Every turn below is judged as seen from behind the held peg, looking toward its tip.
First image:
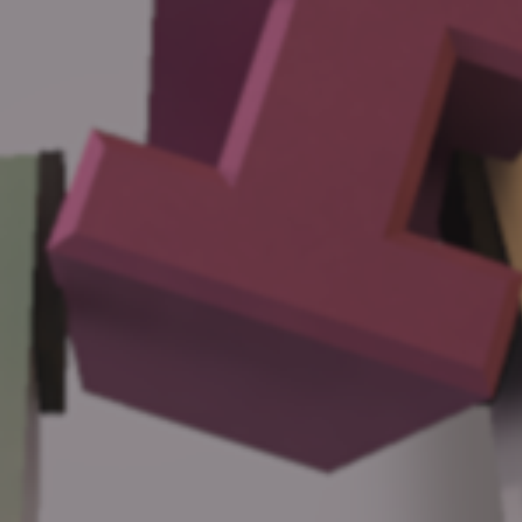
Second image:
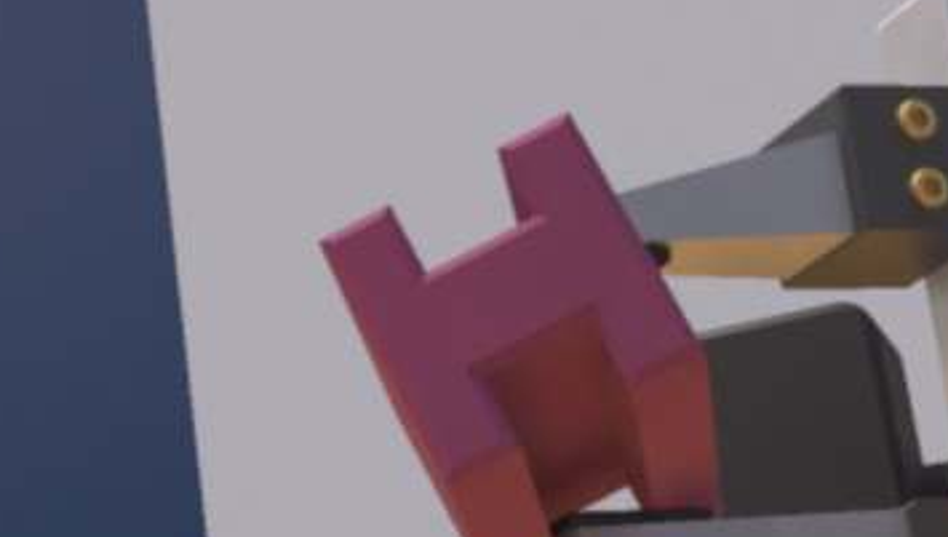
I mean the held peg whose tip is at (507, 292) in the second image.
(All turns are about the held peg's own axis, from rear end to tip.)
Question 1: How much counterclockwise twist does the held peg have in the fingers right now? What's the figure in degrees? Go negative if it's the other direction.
-20

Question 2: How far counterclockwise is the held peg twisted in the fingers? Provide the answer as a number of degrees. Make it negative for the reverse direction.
-20
